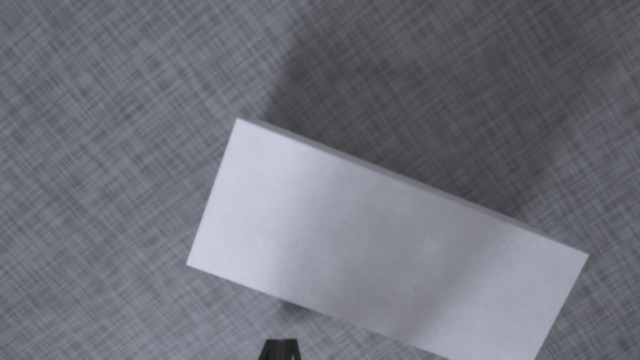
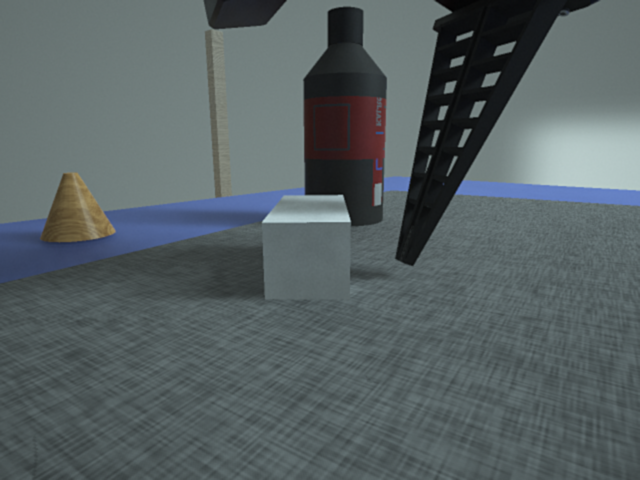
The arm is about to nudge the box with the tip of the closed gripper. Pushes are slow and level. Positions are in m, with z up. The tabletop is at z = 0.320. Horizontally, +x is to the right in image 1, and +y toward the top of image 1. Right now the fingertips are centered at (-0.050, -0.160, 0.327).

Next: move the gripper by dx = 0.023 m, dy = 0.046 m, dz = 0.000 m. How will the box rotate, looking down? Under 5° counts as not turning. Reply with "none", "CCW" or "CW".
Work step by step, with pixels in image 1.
The push goes from (282, 343) to (355, 203).
In image 1, it goes mostly up.
The center of mass is at (376, 237). Projected to the push's height, it's at (371, 227).
The push's line passes left of the center of mass.
Pushing up, left of the center of mass, turns it clockwise.
Answer: CW

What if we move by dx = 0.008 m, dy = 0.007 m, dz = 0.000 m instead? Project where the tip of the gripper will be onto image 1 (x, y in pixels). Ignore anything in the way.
(307, 322)
